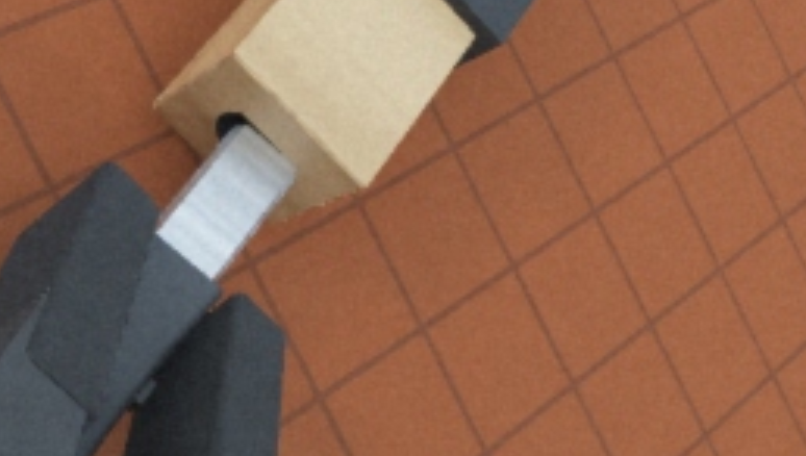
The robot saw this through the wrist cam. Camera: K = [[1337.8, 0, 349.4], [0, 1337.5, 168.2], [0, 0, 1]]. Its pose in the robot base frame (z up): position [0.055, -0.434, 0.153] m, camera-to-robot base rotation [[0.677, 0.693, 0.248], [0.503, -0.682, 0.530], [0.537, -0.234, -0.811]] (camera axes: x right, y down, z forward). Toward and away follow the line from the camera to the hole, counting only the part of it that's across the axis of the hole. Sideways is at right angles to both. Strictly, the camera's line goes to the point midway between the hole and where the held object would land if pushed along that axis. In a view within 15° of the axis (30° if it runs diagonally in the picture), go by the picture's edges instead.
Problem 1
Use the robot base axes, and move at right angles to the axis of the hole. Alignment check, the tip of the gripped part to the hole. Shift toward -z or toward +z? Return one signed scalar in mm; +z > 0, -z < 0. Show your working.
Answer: Move to the right ≈ -1.5 mm, along [0.97, 0.00, 0.22]
Move away from the viewer ≈ 0.5 mm, along [0.22, 0.00, -0.97]
z: -1.5 × 0.22 + 0.5 × -0.97 = -0.8 mm
Final answer: -0.8

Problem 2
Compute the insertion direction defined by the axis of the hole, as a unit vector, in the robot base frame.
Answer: [0.00, 1.00, 0.00]

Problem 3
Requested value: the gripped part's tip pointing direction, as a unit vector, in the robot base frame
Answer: [0.00, 1.00, 0.00]
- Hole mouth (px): (253, 146)
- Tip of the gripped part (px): (264, 153)
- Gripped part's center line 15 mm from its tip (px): (194, 240)
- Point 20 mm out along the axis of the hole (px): (159, 263)
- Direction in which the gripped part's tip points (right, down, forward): [0.50, -0.68, 0.53]
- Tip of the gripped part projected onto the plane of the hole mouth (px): (264, 152)
